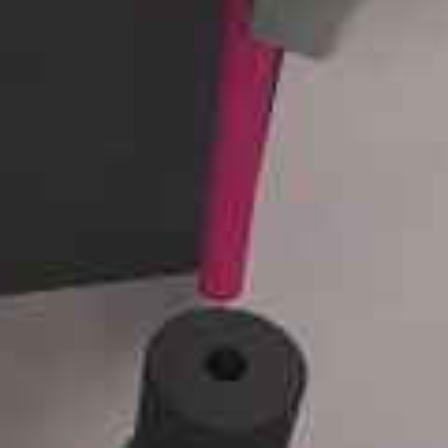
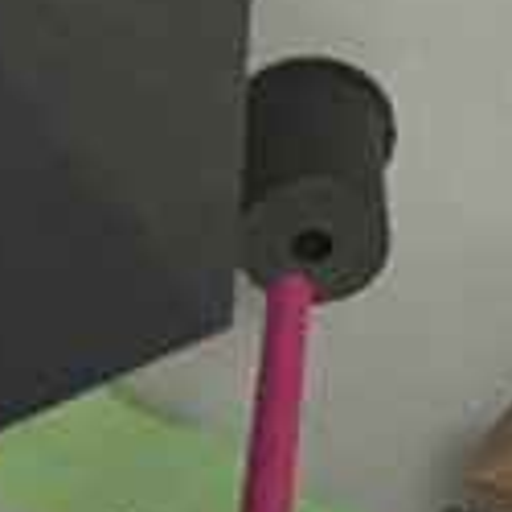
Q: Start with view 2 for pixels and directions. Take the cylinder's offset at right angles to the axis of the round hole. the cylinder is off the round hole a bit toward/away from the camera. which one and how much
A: toward, 1.4 mm
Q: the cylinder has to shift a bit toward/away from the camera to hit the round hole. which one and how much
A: away, 1.4 mm
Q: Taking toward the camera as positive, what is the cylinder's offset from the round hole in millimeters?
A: 1.4 mm
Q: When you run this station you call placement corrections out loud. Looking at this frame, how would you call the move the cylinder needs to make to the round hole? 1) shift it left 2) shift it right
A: 2
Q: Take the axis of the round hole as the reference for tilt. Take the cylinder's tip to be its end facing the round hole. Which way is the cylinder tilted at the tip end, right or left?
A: Right
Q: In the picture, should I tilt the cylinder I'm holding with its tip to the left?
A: Yes
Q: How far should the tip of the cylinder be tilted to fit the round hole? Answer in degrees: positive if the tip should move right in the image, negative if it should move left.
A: -3°
